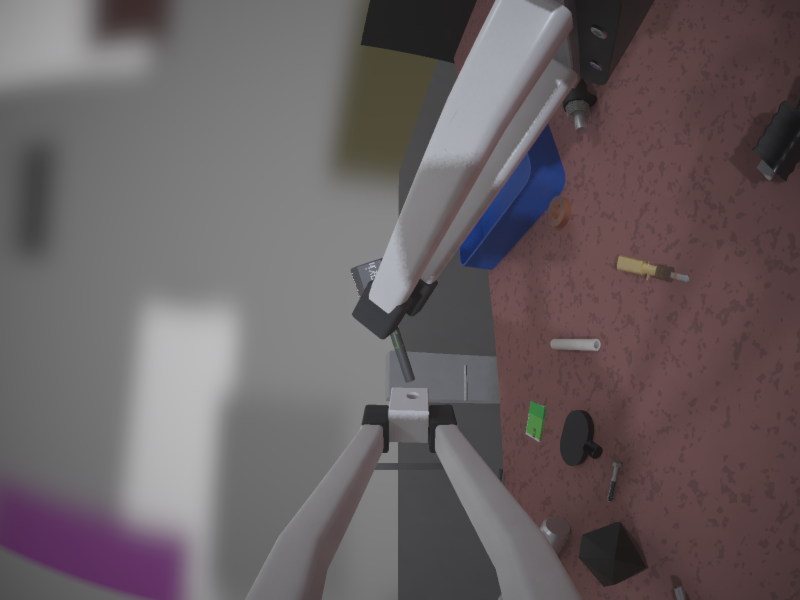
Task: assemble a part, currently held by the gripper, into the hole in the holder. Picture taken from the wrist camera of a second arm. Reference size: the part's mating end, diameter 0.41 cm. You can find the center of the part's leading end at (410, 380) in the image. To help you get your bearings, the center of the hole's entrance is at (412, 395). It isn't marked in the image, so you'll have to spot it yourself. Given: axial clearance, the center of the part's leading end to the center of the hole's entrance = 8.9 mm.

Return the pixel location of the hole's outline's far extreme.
(412, 392)
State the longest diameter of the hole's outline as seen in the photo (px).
13 px
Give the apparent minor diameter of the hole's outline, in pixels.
7 px
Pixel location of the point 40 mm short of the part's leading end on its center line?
(379, 284)
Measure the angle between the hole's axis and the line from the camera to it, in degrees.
57.4 deg
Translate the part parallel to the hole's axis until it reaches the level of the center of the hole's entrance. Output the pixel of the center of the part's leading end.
(410, 399)
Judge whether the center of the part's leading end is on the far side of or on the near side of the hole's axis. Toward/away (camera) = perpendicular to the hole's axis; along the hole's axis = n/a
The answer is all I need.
near side
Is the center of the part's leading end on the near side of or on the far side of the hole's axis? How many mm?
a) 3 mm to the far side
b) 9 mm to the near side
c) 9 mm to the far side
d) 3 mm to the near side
d
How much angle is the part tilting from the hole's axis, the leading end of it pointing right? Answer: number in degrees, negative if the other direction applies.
17.6
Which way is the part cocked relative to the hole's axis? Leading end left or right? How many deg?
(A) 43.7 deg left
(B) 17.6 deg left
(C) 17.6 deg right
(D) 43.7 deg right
C
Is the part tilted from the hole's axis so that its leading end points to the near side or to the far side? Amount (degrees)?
near side, 12.2 deg
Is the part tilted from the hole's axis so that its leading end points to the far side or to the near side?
near side
